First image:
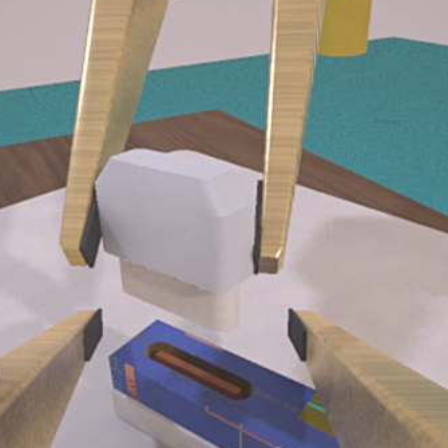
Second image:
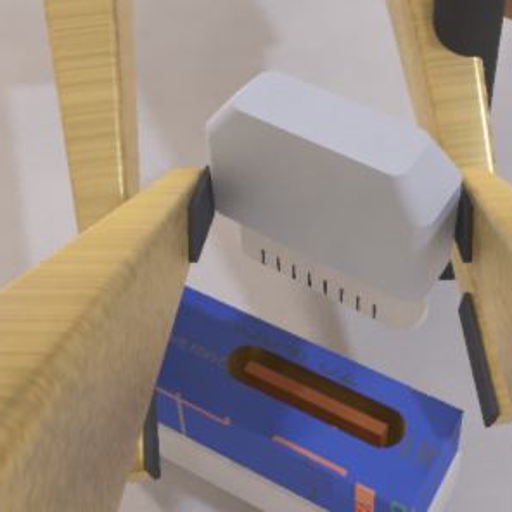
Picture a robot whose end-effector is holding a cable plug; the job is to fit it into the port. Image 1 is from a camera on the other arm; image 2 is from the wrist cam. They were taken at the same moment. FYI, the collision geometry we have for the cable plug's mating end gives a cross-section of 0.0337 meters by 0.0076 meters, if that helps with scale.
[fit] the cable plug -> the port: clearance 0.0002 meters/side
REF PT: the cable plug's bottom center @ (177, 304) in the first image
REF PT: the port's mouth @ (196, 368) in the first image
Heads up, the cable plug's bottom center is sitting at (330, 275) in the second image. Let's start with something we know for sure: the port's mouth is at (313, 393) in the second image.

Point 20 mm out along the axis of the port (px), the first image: (193, 307)
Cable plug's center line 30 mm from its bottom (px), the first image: (170, 181)
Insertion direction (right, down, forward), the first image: [0.04, 0.85, 0.52]
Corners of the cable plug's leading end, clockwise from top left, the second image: (257, 218), (434, 303), (411, 339), (231, 249)
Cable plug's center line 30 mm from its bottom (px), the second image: (330, 141)
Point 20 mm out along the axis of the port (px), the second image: (311, 318)
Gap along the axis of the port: 24.3 mm
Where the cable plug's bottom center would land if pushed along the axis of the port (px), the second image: (330, 369)
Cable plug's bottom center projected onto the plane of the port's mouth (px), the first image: (182, 381)

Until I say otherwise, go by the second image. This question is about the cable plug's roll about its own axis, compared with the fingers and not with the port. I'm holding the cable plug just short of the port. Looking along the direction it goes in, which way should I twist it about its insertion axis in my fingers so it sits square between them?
Counterclockwise

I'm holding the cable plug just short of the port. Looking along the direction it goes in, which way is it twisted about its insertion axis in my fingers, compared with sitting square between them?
Clockwise

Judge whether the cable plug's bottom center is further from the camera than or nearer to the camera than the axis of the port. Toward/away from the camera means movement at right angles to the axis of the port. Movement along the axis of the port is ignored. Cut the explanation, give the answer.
Further

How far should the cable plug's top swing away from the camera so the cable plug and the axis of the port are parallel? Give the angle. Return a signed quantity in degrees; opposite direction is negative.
3.9

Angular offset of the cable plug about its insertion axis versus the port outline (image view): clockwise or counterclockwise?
clockwise

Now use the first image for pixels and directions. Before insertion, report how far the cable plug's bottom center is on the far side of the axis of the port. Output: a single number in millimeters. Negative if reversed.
-4.3

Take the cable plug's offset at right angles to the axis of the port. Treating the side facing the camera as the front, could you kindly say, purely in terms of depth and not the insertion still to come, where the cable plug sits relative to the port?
In front of it
